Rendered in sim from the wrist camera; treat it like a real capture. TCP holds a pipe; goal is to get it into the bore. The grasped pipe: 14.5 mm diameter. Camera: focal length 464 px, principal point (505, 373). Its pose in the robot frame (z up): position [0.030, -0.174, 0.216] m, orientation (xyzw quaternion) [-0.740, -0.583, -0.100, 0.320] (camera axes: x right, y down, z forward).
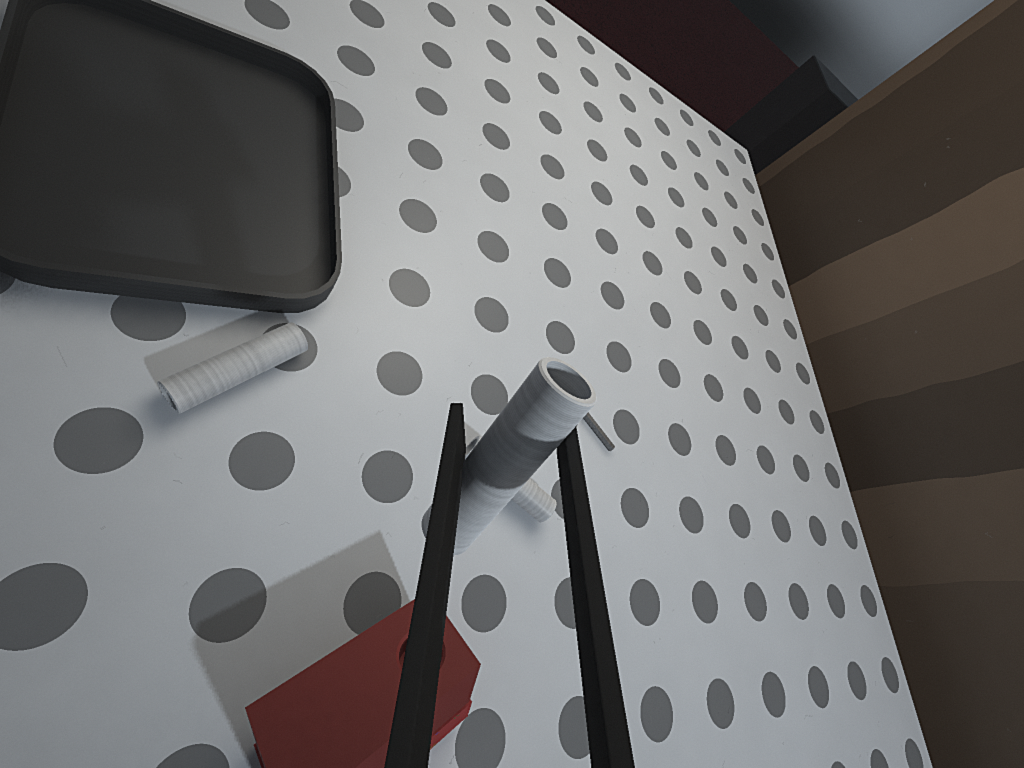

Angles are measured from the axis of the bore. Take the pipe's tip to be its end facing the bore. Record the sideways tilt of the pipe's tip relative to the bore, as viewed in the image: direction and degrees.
Left, 21°
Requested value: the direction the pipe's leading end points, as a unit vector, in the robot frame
[0.40, -0.22, -0.89]
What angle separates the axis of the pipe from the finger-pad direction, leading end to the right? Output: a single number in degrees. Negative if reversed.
-31
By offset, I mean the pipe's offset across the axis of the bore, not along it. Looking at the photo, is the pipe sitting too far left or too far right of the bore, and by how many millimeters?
Too far right, 2 mm
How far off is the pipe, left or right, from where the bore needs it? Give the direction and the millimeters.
2 mm right
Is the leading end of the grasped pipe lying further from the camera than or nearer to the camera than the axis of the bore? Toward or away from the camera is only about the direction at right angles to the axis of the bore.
Nearer
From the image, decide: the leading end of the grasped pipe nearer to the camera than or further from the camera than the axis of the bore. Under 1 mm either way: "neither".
Nearer
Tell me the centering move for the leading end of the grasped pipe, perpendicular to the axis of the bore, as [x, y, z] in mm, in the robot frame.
[-3.1, 0.6, -2.2]
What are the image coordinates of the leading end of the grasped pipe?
(446, 529)
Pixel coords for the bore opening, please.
(421, 652)
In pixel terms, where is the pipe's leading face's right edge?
(470, 539)
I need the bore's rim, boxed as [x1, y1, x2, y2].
[399, 630, 442, 676]
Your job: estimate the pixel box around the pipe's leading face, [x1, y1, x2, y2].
[421, 506, 471, 555]
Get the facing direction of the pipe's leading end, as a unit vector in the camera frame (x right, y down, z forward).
[-0.51, 0.72, 0.47]
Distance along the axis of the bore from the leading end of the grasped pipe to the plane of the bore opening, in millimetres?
75 mm
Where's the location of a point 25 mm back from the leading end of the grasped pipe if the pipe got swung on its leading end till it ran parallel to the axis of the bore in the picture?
(458, 462)
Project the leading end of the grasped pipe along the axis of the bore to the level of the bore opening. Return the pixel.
(424, 663)
